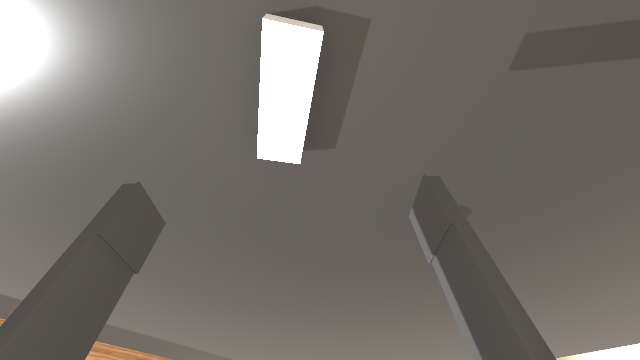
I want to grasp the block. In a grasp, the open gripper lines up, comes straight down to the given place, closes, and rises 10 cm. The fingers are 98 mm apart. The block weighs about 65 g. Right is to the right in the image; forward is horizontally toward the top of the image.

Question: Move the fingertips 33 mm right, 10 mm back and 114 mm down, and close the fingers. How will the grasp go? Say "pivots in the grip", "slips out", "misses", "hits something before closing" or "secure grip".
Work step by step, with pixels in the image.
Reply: Open fingertips: [276, 102] and [405, 100]
Their height above the table: 10 mm
Way in: a finger hits the block at [275, 121].
Answer: hits something before closing

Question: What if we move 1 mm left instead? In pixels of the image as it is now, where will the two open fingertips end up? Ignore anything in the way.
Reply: [151, 204] and [412, 196]

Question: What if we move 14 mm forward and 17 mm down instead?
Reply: [159, 148] and [410, 142]

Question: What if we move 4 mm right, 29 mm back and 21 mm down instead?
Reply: [205, 214] and [395, 208]

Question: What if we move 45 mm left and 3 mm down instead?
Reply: [36, 201] and [298, 194]

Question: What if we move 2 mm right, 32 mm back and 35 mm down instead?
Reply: [211, 198] and [384, 193]

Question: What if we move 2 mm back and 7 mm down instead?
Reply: [164, 196] and [408, 189]

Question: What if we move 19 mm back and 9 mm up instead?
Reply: [163, 254] and [411, 246]
